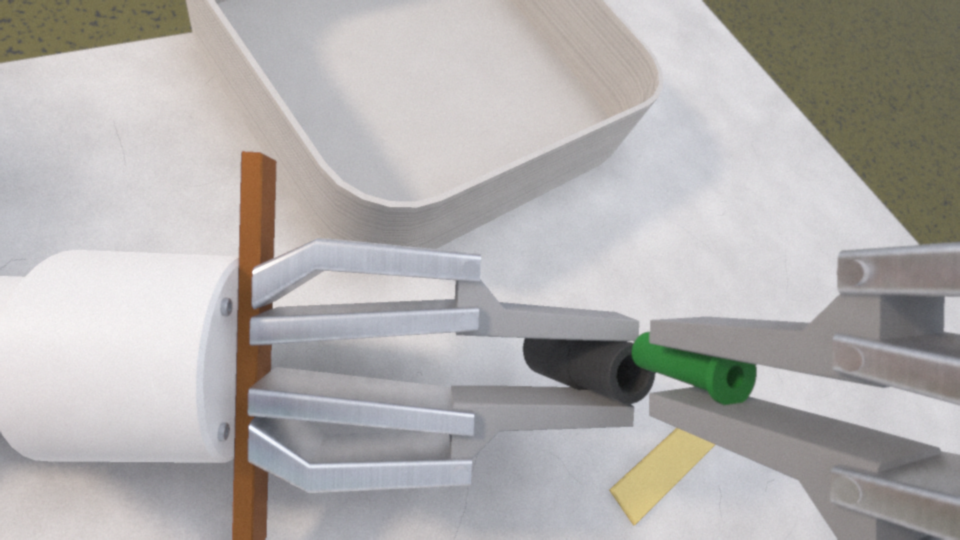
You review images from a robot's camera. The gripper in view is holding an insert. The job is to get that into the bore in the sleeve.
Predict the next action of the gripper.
Tilt the insert's tail end 2 degrees toward the top of the picture, pivoting on its leading end. Shift the insert 8 mm toward the bottom of the picture and 2 mm toward the viewer. Then guide it straight in.
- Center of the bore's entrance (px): (633, 374)
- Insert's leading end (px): (646, 349)
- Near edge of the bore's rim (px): (618, 370)
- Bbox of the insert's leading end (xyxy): [632, 331, 661, 368]
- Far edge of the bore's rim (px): (647, 377)
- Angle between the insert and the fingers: 4 degrees

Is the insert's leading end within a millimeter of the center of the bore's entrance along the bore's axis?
Yes
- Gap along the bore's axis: 0 mm
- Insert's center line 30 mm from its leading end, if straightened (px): (732, 371)
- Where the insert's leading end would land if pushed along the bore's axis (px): (646, 349)
